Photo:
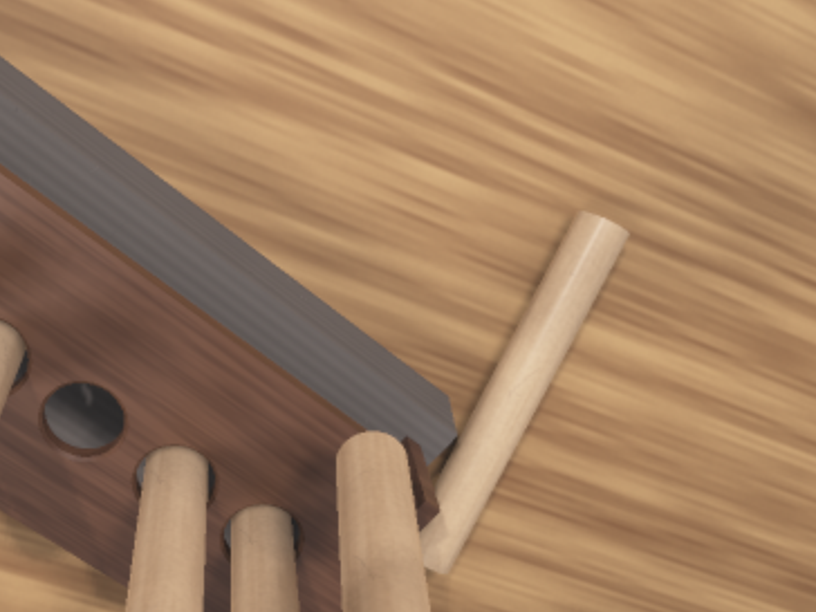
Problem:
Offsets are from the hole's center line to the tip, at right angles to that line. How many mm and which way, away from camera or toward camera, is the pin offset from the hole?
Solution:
1 mm toward the camera.
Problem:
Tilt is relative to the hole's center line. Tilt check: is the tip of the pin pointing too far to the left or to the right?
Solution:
right
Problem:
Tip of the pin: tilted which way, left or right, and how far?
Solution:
3° to the right
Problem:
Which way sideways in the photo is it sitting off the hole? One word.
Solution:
right
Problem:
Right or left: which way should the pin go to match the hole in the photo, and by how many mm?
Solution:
Left, 38 mm
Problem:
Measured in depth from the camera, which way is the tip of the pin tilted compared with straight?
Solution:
Toward the camera
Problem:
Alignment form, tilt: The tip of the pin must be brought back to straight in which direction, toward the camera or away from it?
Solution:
The tip must be brought back 2° away from the camera.
